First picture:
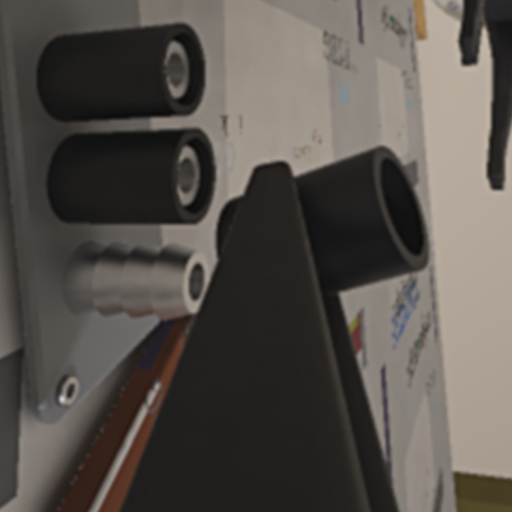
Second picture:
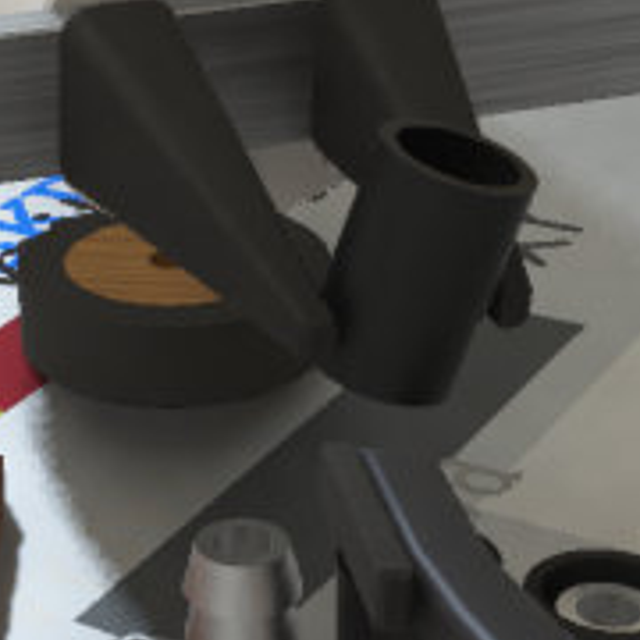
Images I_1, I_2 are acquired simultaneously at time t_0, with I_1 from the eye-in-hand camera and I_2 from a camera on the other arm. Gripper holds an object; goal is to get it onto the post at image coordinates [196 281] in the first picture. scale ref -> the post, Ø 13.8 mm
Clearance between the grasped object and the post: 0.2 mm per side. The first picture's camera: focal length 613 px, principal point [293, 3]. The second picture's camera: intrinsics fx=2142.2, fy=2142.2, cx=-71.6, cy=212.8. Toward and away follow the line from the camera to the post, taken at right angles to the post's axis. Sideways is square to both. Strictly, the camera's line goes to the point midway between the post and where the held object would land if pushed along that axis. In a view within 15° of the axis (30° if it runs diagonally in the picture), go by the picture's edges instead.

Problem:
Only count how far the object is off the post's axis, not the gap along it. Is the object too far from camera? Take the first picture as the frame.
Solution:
No
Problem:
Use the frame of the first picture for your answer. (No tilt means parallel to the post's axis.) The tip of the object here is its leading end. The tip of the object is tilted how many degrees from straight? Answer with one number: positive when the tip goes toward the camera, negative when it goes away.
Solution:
-11°
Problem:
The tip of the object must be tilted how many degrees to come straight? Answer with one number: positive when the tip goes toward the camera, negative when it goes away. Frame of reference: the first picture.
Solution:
+11°
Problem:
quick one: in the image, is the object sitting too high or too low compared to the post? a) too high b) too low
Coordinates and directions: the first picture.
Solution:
a
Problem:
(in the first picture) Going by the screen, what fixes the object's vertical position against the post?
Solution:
Bring it lower
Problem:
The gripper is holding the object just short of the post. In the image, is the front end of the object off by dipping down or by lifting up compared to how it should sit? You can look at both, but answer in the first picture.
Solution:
down
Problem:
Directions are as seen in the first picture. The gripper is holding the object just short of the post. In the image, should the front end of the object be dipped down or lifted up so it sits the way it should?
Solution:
up
